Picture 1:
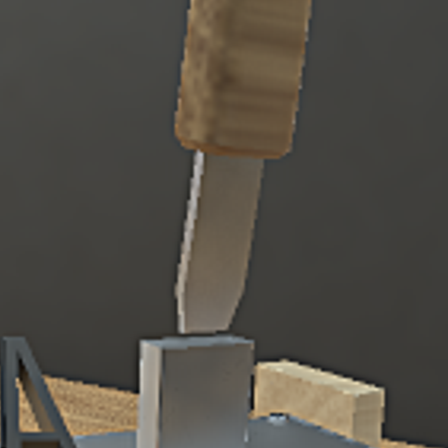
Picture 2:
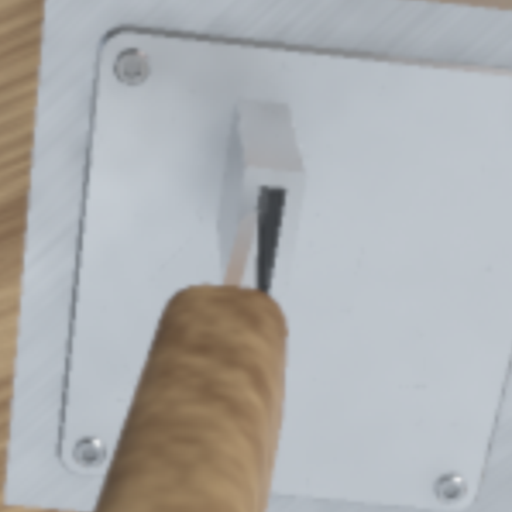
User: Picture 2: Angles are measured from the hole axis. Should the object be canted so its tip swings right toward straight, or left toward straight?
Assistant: Left
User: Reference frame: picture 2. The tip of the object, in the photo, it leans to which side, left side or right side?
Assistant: right
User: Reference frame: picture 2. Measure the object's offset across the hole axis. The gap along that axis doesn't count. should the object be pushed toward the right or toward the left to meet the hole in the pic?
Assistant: toward the right
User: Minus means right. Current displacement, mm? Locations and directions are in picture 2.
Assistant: 2 mm
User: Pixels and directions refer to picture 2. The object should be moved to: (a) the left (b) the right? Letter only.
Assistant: b
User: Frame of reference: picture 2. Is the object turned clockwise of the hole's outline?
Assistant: No.
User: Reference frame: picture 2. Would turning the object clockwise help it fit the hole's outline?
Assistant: Yes.
